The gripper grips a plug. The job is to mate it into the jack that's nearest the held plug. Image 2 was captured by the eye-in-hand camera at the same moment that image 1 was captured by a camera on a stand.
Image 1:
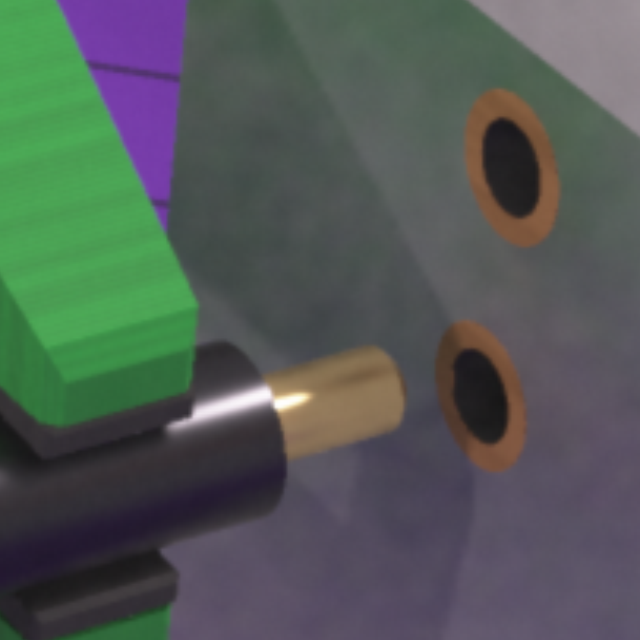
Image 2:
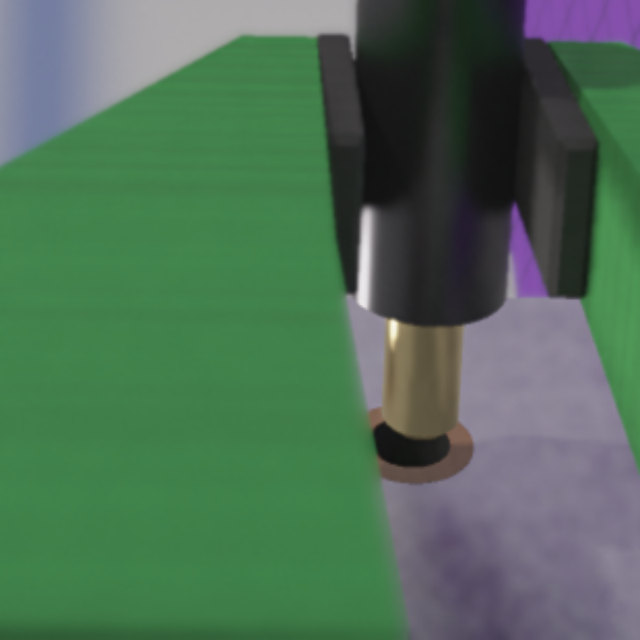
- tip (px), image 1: (389, 385)
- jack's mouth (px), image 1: (480, 396)
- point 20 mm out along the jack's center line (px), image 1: (204, 477)
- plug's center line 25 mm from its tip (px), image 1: (37, 487)
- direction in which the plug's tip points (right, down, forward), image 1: [0.88, -0.25, 0.41]
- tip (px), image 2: (419, 423)
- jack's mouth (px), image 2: (409, 442)
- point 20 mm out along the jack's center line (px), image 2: (416, 193)
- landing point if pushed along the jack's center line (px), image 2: (417, 474)
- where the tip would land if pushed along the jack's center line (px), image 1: (445, 368)
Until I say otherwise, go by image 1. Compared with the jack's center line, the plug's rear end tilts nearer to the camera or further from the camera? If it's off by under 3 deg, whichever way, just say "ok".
ok
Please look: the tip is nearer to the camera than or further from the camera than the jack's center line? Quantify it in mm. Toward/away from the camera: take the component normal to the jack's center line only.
further, 3.0 mm
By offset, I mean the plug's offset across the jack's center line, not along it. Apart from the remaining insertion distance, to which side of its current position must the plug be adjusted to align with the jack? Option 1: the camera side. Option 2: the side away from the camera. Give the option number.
1
